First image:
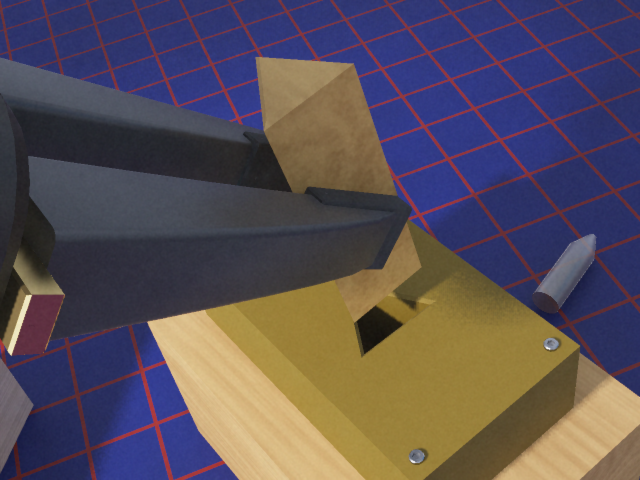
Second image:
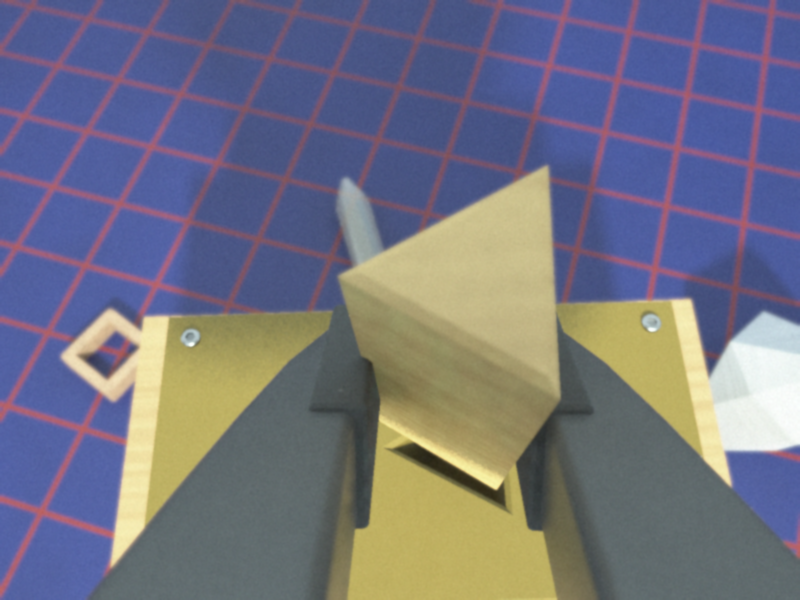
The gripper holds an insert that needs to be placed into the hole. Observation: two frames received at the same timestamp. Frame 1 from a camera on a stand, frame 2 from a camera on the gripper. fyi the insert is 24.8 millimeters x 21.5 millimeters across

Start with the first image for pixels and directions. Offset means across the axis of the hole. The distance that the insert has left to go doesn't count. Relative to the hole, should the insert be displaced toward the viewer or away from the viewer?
Toward the viewer
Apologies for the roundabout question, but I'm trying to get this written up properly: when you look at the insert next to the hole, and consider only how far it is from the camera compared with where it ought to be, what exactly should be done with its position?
Move it closer to the camera
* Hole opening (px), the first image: x=380, y=312
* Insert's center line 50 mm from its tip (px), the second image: x=468, y=351
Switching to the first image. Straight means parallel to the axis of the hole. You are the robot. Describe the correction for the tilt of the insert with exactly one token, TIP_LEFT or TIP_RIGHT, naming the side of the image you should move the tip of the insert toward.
TIP_LEFT
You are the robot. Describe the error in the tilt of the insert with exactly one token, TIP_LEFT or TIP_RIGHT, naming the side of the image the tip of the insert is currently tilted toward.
TIP_RIGHT
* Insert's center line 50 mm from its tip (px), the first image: x=325, y=167
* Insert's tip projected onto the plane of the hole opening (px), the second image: x=453, y=442
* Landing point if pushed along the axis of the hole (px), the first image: x=377, y=307
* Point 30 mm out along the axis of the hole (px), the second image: x=474, y=388
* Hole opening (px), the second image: x=464, y=444
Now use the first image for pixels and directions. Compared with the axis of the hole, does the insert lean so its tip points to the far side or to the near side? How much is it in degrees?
Far side, 4 degrees
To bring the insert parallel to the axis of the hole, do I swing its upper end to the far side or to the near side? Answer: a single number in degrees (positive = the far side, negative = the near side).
4
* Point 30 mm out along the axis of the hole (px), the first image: x=369, y=243
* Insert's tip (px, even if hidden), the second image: x=456, y=422
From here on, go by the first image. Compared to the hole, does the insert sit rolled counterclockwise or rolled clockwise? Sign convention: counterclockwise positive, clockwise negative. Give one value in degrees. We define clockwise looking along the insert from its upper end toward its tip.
-2
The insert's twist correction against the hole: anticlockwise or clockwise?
The twist correction is anticlockwise.
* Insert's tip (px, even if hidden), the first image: x=373, y=282
